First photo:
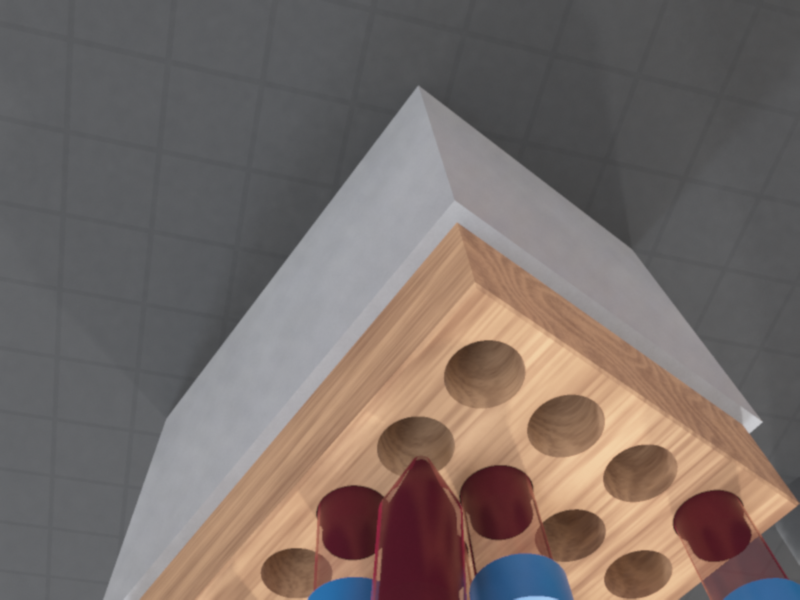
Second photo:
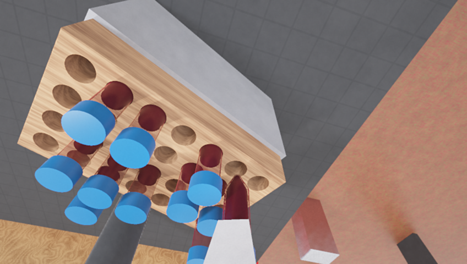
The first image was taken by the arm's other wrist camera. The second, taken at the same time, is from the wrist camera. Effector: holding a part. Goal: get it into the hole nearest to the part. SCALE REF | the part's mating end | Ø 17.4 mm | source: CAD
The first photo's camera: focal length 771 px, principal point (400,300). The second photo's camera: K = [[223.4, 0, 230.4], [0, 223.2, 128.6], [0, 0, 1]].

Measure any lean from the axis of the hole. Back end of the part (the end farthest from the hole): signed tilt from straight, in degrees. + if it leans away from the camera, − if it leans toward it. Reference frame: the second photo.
-5°
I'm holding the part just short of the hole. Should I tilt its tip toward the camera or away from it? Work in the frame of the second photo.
Toward the camera.
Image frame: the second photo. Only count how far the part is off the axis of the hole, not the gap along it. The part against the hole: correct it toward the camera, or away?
toward the camera
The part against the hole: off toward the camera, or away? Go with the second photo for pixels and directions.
away
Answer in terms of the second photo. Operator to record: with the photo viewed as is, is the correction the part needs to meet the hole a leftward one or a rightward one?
Leftward
